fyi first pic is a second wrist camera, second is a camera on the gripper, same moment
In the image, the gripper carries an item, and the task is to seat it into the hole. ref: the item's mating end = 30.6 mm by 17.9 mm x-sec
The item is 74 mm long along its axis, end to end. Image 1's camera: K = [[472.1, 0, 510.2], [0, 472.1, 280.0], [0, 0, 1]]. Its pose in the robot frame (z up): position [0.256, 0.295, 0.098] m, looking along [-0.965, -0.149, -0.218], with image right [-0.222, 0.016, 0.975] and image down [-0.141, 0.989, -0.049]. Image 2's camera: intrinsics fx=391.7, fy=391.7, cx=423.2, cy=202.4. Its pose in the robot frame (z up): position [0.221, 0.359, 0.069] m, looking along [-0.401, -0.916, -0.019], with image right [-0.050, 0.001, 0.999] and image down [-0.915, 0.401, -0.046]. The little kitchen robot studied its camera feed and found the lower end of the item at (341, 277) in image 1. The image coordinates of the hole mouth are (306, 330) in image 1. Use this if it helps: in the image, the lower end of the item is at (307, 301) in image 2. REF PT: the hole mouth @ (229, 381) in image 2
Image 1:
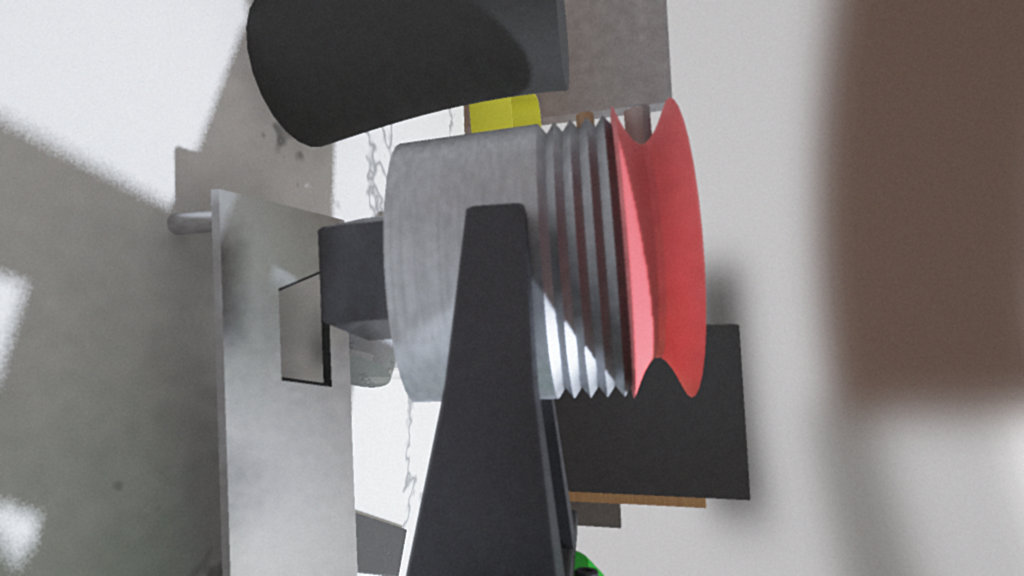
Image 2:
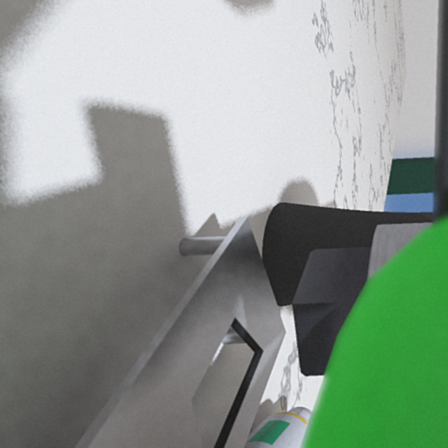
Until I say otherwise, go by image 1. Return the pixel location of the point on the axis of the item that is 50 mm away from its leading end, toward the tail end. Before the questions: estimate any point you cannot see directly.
(557, 259)
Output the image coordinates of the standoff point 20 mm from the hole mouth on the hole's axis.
(375, 328)
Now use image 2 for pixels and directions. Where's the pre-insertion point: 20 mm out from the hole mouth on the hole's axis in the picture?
(309, 378)
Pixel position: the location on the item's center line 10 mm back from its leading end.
(347, 299)
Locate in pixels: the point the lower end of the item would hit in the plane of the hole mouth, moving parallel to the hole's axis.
(234, 304)
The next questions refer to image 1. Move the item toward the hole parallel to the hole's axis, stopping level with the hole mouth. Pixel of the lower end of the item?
(270, 281)
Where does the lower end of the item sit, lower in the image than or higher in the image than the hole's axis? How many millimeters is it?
higher, 13 mm
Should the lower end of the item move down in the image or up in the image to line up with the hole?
down
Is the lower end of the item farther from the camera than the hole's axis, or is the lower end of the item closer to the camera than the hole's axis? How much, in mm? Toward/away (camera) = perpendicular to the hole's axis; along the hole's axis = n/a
closer, 13 mm
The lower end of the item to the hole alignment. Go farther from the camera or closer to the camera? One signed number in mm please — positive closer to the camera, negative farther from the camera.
-13
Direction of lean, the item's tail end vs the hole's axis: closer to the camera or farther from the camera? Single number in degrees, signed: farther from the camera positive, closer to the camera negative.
1
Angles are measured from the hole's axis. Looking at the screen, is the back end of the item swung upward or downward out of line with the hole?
upward
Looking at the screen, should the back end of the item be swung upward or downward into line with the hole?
downward
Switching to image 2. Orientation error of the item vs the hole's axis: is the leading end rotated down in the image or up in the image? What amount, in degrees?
0°
